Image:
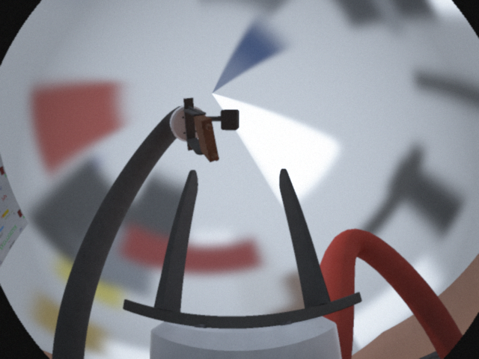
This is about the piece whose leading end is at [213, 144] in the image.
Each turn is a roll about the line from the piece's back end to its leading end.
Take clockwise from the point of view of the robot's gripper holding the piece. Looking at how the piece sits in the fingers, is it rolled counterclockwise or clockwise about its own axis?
clockwise

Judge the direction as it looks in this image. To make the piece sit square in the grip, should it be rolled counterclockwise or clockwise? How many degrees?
8.2° clockwise

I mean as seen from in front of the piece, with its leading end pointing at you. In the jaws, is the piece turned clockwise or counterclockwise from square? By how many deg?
8.2° counterclockwise

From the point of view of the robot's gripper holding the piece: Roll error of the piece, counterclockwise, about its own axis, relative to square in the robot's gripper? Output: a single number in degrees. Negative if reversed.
-8.2

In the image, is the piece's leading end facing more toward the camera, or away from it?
toward
